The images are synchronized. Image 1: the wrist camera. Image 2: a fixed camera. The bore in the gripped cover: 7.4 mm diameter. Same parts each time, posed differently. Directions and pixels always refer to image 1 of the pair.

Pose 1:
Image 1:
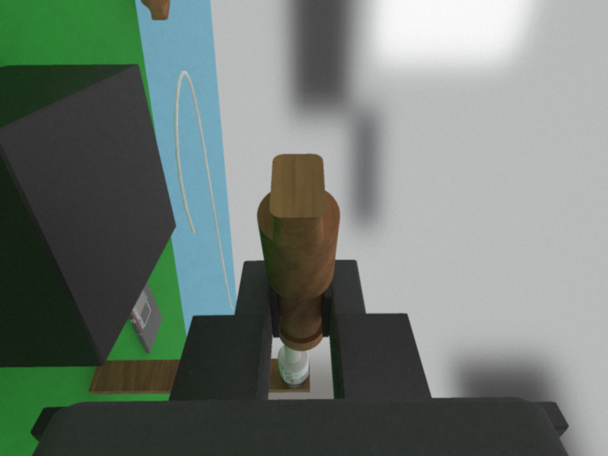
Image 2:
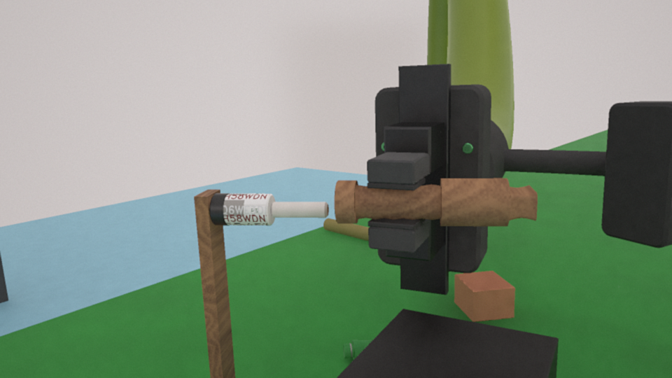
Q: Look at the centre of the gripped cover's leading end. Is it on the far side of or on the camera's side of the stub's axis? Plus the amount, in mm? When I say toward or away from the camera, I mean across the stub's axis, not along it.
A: 1 mm to the far side
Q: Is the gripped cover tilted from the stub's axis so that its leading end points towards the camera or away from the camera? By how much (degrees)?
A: 0°
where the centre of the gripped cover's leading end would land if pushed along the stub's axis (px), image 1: x=301, y=332

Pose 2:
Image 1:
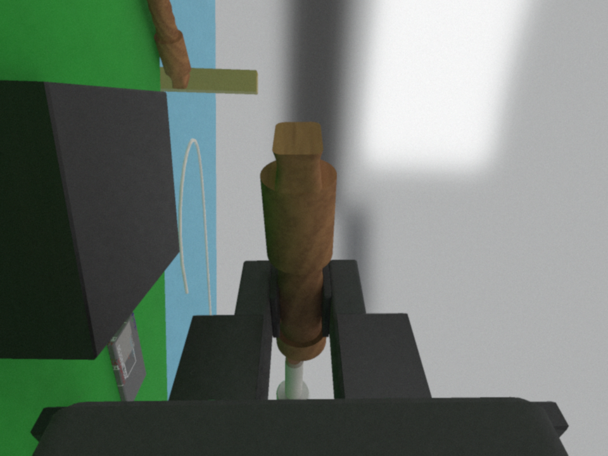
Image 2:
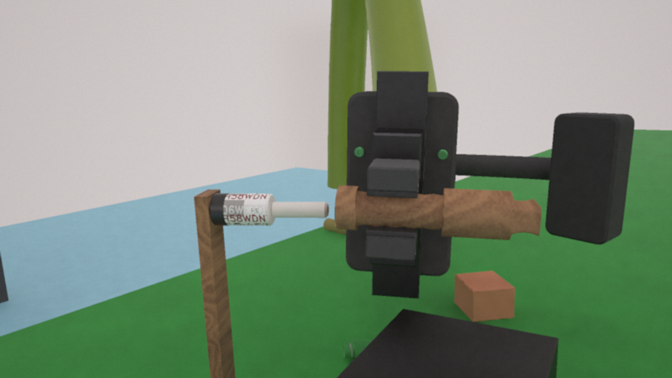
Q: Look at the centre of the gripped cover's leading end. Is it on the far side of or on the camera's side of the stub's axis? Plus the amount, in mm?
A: 5 mm to the far side
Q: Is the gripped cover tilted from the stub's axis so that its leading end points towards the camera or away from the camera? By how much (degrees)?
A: 1° towards
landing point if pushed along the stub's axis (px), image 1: x=300, y=347

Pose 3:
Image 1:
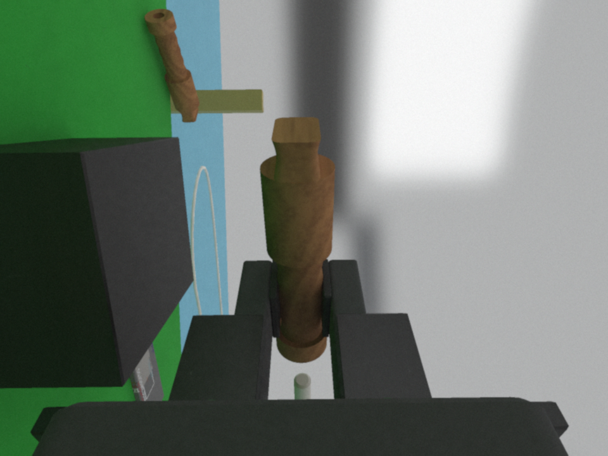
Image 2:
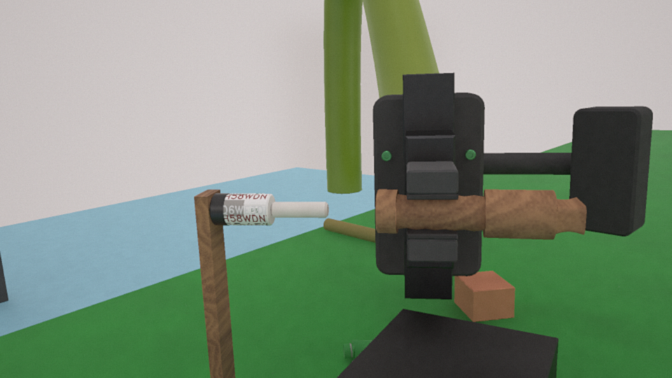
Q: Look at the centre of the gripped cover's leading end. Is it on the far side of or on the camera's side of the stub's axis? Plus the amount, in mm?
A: 2 mm to the far side
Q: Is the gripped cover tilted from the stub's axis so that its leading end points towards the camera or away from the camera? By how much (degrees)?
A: 3° towards
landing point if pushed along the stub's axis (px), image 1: x=302, y=375

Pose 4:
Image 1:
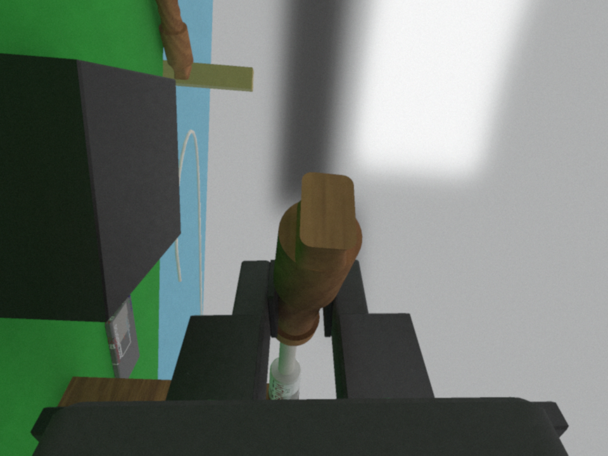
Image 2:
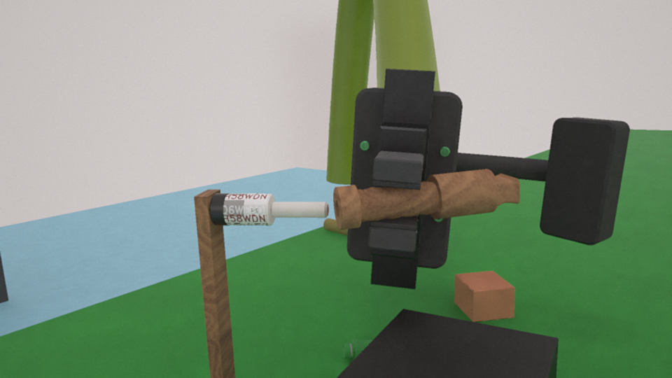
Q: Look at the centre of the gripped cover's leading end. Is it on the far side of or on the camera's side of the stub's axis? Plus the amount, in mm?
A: 2 mm to the far side
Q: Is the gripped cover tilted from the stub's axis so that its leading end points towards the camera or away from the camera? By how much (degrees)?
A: 20° away
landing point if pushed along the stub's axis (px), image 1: x=292, y=329

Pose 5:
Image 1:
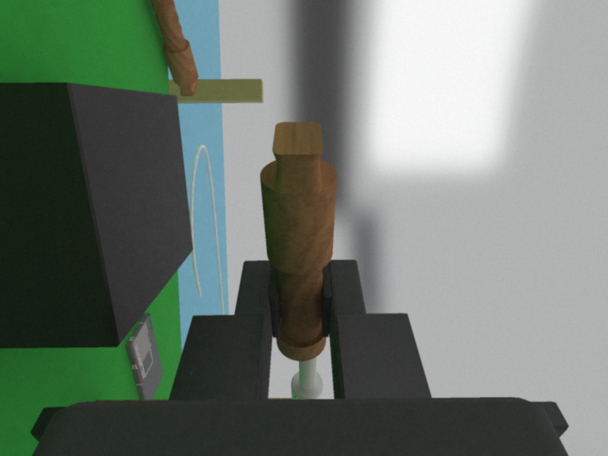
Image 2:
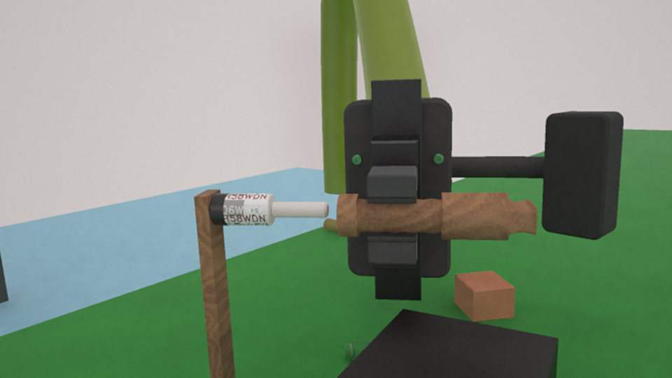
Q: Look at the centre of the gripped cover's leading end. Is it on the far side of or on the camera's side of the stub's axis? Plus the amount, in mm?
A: 0 mm
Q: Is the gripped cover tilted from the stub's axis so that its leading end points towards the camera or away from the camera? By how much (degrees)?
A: 0°
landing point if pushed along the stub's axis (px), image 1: x=301, y=347
